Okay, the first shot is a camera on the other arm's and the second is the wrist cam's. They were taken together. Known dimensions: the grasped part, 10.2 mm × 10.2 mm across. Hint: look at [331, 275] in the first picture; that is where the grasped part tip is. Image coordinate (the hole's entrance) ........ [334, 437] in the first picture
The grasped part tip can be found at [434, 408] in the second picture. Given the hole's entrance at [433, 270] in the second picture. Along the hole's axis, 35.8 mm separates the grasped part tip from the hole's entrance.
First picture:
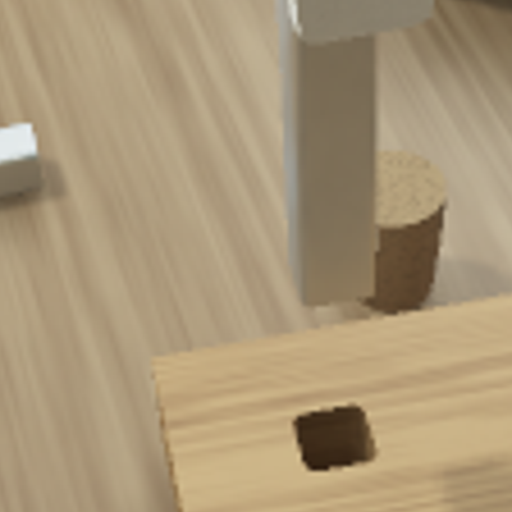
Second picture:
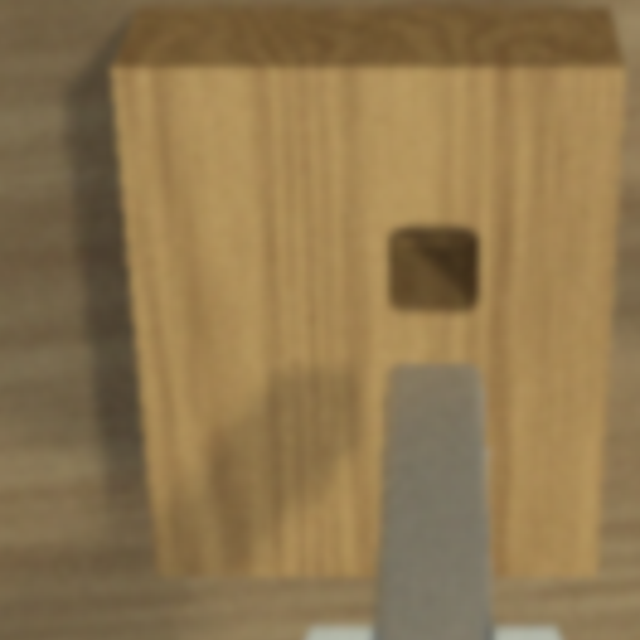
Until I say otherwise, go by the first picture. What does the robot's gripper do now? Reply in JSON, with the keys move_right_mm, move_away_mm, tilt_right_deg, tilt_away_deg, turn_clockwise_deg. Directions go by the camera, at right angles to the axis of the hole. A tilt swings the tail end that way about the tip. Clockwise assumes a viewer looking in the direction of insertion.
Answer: {"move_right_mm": -0.1, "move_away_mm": 0.0, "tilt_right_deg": 0, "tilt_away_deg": 0, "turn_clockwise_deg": 0}
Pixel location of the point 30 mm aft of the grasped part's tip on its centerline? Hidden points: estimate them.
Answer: [328, 107]
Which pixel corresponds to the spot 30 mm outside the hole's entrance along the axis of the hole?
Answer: [331, 304]
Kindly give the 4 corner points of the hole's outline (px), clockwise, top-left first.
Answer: [290, 415], [362, 402], [380, 460], [306, 474]
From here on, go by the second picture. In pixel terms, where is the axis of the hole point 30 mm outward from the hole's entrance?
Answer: [433, 382]
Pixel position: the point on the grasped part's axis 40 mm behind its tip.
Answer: [433, 615]
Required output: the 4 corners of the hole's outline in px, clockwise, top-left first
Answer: [386, 226], [480, 226], [478, 313], [387, 313]
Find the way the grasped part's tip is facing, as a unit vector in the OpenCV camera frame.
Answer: [0.00, -0.56, 0.83]
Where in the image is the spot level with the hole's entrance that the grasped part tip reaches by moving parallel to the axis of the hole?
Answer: [433, 270]
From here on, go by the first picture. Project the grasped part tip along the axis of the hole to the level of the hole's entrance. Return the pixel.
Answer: [335, 437]
